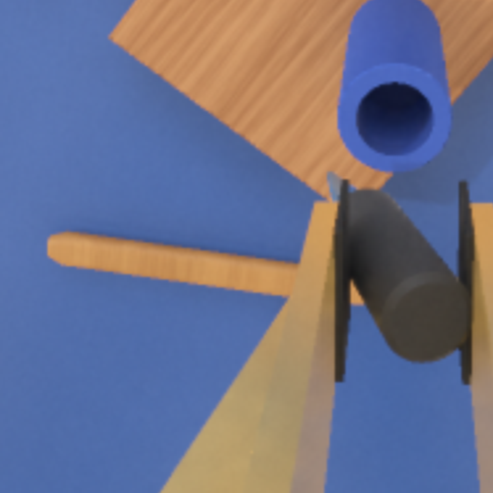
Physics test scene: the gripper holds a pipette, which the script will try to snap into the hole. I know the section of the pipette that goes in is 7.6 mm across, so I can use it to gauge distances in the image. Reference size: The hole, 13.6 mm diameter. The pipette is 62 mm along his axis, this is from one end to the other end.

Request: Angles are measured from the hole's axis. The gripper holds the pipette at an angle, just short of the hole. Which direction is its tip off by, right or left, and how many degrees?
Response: Left, 14 degrees
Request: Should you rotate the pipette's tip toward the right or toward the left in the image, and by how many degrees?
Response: Toward the right, 14°
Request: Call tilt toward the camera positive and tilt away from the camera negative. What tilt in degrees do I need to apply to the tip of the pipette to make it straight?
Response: +6°
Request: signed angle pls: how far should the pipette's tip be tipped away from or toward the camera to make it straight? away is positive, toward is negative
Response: -6°
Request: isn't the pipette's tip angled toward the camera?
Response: no
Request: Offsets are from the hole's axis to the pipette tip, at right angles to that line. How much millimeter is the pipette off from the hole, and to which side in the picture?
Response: 10.3 mm to the left
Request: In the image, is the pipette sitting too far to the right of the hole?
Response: No
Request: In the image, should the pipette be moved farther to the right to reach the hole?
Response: Yes
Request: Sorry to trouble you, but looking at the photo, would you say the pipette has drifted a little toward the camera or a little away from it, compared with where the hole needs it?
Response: away
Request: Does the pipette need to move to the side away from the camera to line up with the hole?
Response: No
